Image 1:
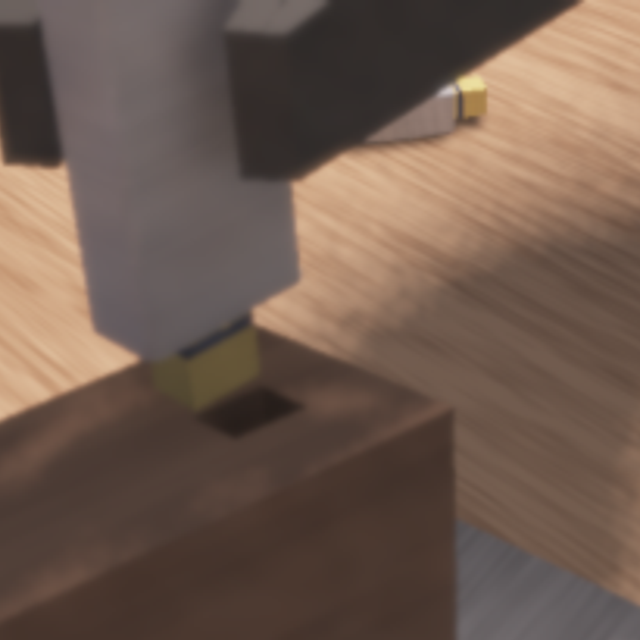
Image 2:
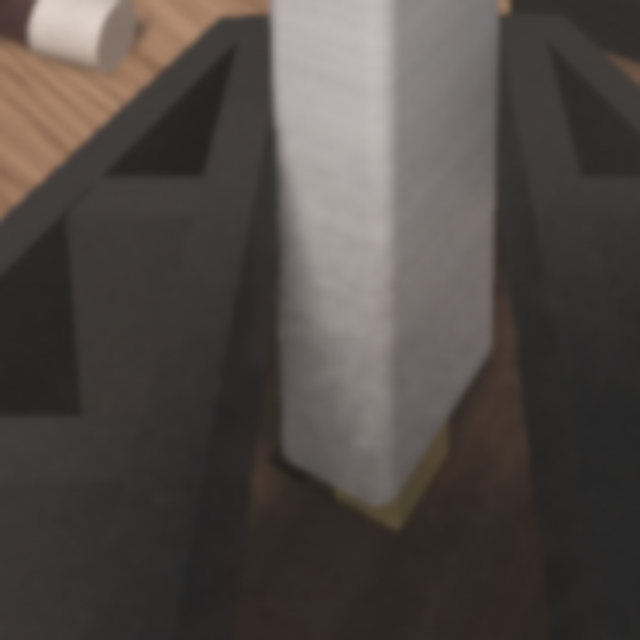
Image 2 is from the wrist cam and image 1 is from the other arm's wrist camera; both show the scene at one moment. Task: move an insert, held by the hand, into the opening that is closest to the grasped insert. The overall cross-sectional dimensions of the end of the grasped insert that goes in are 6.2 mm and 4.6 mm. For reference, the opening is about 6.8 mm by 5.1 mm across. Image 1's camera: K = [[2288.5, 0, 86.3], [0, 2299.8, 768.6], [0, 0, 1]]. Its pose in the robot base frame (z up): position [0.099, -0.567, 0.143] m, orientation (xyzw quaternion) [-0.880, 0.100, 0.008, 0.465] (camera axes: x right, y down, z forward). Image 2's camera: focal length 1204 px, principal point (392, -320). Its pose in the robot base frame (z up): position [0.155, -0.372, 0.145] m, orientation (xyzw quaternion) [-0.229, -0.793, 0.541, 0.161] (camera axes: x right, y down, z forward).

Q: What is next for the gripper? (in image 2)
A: Swing the insert's tail end 7° towards the camera, pivoting on its tip. Move the insert 4 mm left and 3 mm away from the camera. Then guide it straight in.
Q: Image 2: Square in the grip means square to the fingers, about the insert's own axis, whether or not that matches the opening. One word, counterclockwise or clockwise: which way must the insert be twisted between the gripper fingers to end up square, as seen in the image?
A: counterclockwise
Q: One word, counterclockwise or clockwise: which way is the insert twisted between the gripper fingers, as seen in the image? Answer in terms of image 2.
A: clockwise
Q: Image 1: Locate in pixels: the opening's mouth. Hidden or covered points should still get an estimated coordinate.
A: (249, 412)
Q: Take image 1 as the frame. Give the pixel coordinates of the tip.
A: (207, 382)
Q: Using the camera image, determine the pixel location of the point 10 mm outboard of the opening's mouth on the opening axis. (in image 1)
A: (239, 280)
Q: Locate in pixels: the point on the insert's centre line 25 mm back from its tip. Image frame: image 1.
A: (165, 58)
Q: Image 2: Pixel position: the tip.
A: (392, 478)
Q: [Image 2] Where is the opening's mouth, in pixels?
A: (328, 439)
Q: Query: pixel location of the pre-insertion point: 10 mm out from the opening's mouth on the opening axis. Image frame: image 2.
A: (326, 328)
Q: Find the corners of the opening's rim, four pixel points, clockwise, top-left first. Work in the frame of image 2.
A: (324, 381), (387, 417), (332, 503), (266, 462)
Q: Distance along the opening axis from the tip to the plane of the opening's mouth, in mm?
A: 1 mm
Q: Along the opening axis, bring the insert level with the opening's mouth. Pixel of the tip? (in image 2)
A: (392, 484)
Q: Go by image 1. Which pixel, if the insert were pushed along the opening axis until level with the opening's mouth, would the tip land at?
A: (208, 389)
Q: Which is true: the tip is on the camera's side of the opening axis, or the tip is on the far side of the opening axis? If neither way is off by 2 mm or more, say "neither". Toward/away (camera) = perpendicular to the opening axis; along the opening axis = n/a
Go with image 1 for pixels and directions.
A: far side
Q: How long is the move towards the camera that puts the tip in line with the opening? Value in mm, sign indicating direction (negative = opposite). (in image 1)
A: 4
